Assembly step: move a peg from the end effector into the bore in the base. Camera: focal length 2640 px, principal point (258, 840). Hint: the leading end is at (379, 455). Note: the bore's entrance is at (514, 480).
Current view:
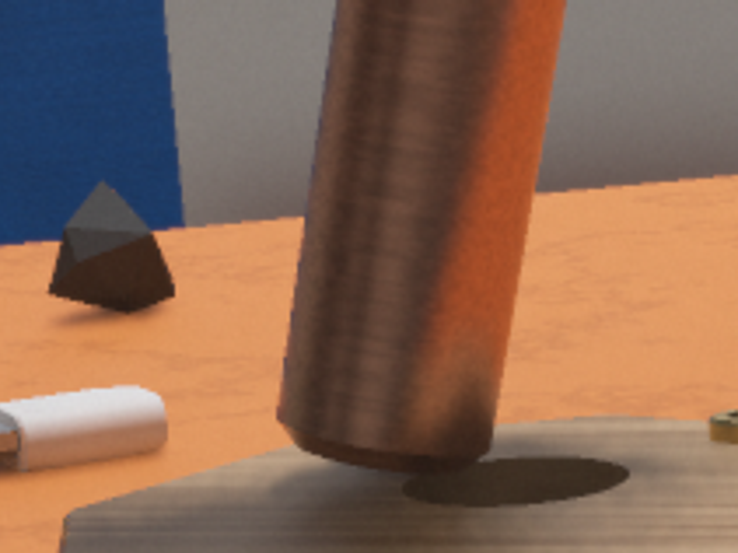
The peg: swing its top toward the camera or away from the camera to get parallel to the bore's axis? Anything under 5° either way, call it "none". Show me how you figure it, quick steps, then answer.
If it were straight, the peg would be seen about 79° from end-on
It's seen about 81° from end-on
Its top leans 81 - 79 = 2° away from the camera, so its leading end points toward the camera
Answer: none

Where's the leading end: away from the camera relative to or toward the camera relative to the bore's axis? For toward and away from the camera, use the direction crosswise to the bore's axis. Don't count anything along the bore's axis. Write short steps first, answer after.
Leading end at (379, 455), bore at (514, 480)
Gap along the axis ≈ 1.7 mm
Pushed straight in, it lands at (381, 476)
Its miss has a component of 13.9 px away from the camera
Scale that way ≈ 2.62 px/mm
Offset = 13.9 / 2.62 = 5.3 mm
Answer: away

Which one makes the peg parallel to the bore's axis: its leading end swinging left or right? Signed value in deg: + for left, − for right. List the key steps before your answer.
Leading end at (379, 455)
30 mm back along its center line: (440, 70)
If it were straight, that would be at (351, 68)
The difference has a component of 88.1 px right
At about 13.08 px/mm, that's 88.1 / 13.08 = 6.7 mm
Its top leans asin(6.7 / 30) = 13° that way, so its leading end points left
Answer: -13

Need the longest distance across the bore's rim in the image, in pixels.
228 px

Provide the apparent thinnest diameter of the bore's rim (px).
48 px

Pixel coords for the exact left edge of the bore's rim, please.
(401, 489)

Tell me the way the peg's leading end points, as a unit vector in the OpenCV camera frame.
[-0.14, 0.94, 0.31]
